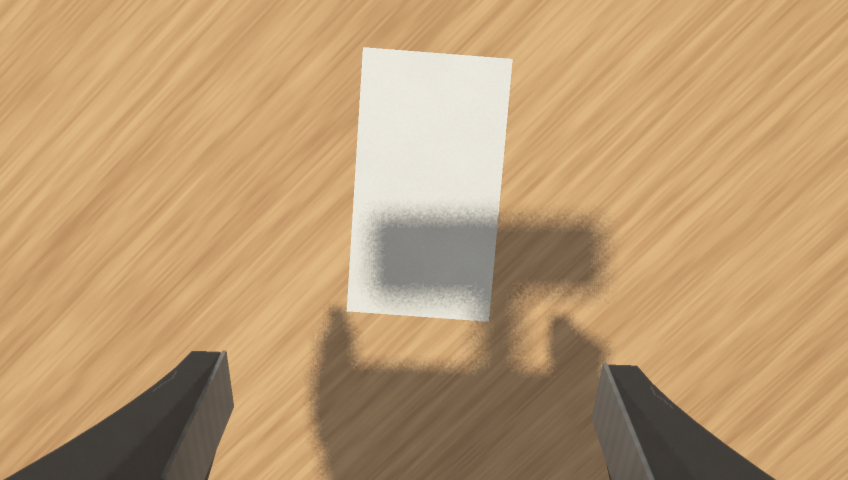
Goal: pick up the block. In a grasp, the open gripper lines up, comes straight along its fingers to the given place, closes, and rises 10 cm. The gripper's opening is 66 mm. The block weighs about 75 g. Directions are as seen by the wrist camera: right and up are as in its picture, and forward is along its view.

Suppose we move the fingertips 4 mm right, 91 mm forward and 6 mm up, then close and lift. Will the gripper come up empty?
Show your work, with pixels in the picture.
Open fingertips: [331, 298] and [531, 304]
Their height above the table: 8 mm
Way in: clear.
The fingers overlap it by 17 mm from their tips.
Width at the pads: 42 mm
Once gripped, the pads press on it head-on.
Weight: about 75 g
Center of mass: [427, 186]
The pads can hold that.
Answer: No

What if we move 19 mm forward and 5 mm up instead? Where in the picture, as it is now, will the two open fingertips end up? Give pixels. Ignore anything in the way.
[259, 336] and [571, 347]

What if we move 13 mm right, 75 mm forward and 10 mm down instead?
[351, 355] and [569, 363]

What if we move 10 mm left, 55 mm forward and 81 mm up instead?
[257, 32] and [502, 41]
